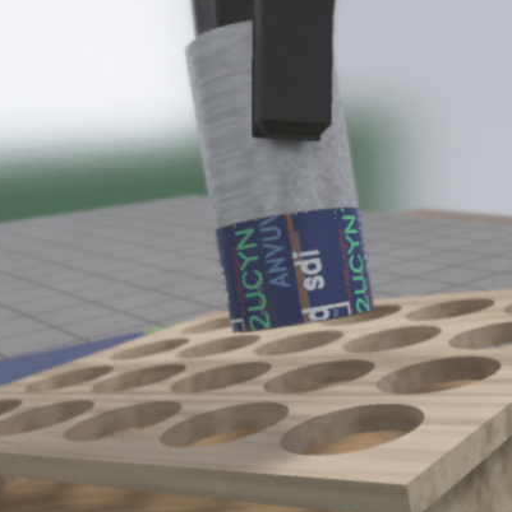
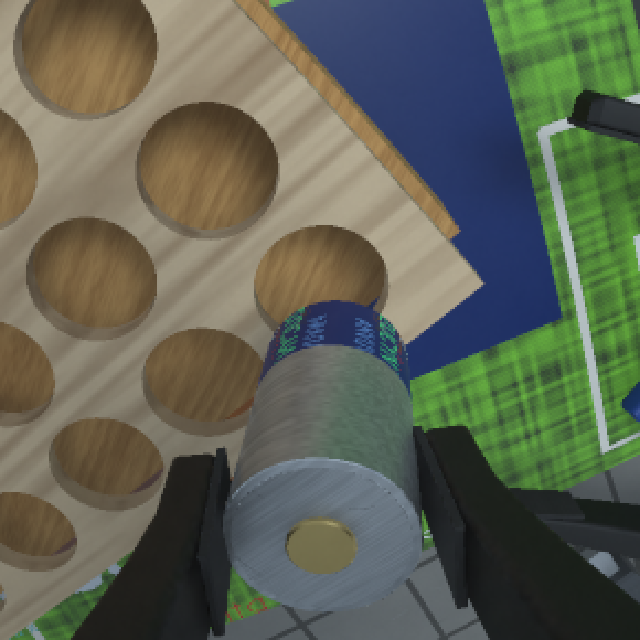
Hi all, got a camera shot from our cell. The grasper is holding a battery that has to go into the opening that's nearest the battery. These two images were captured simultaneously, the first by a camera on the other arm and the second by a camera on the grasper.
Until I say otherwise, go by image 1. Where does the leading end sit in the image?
(303, 322)

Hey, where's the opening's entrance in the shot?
(352, 427)

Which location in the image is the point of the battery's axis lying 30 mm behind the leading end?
(276, 156)

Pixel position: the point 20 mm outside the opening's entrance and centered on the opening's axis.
(331, 325)

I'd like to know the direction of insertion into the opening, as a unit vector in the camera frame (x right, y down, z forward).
[0.19, 0.96, 0.21]

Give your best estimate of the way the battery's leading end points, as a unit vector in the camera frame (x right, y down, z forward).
[0.16, 0.98, 0.08]

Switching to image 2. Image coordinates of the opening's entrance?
(321, 289)

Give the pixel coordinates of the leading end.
(337, 365)

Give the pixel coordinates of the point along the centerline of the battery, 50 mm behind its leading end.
(321, 543)

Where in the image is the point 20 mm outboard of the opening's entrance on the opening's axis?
(329, 335)

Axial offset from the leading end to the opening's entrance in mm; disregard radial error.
22.1 mm

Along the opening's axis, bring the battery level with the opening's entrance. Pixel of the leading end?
(327, 311)

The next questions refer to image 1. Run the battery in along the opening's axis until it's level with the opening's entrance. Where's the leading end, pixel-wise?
(327, 436)

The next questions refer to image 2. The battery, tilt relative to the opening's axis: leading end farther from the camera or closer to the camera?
Farther

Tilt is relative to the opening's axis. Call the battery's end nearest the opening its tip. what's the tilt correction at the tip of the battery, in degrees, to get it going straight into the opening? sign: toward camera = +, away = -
+5°

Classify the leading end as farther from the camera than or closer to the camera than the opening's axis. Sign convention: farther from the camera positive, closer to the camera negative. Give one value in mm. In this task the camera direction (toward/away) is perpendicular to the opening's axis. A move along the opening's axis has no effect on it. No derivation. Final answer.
5.2

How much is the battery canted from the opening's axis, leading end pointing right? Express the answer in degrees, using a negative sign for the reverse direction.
7

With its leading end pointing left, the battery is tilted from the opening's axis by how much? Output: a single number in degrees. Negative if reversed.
-7
